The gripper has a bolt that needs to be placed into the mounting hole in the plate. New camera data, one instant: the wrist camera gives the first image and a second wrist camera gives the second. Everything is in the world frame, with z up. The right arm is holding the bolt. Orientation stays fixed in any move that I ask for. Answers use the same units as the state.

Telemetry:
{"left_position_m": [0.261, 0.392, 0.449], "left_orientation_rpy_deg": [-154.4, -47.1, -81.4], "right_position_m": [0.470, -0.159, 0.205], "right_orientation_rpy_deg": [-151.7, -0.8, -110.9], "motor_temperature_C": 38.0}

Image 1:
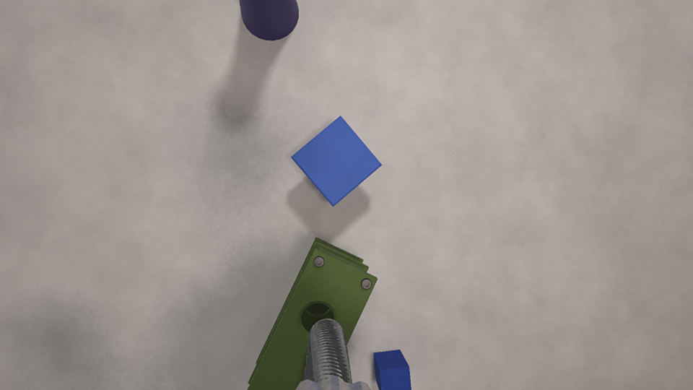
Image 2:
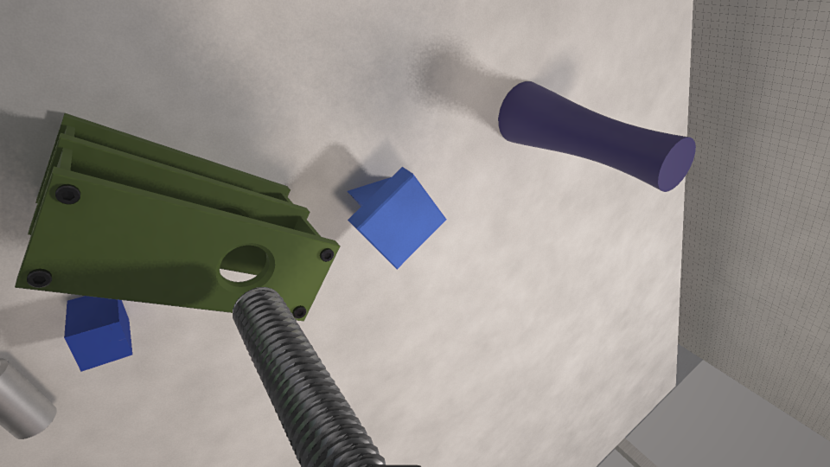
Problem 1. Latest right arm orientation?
[-151.7, -0.8, -110.9]

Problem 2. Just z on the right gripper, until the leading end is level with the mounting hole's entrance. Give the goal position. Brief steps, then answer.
Now at [0.470, -0.159, 0.205]
Move by [0.000, 0.000, -0.022]
x: 0.470 + 0.000 = 0.470
y: -0.159 + 0.000 = -0.159
z: 0.205 - 0.022 = 0.183
Answer: [0.470, -0.159, 0.183]
